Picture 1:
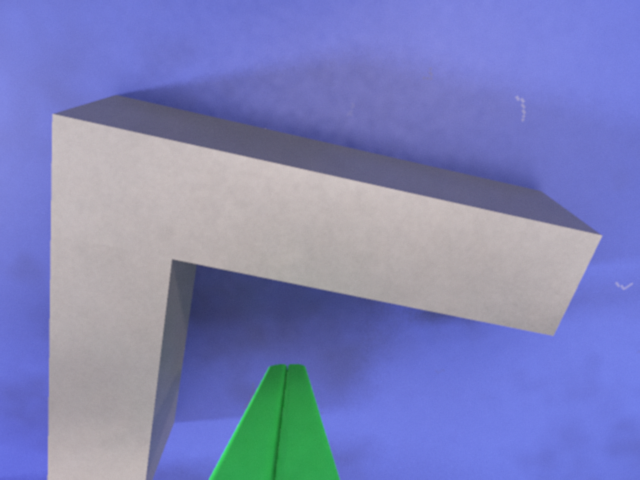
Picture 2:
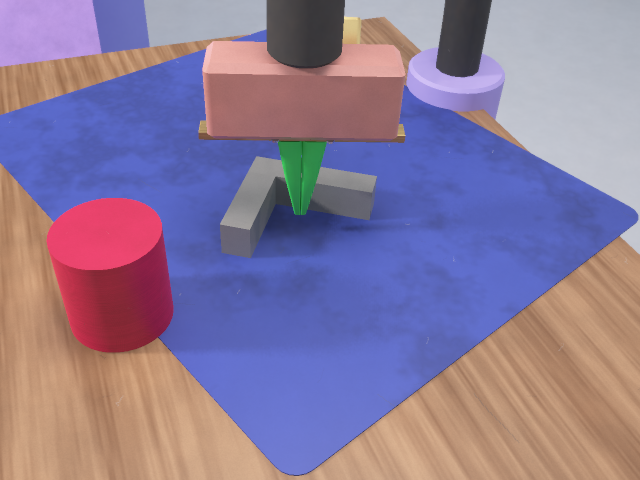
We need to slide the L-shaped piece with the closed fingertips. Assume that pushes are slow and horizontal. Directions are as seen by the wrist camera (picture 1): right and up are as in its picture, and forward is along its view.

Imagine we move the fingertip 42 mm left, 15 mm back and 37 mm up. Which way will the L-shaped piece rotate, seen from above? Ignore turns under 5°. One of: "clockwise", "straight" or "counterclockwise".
clockwise
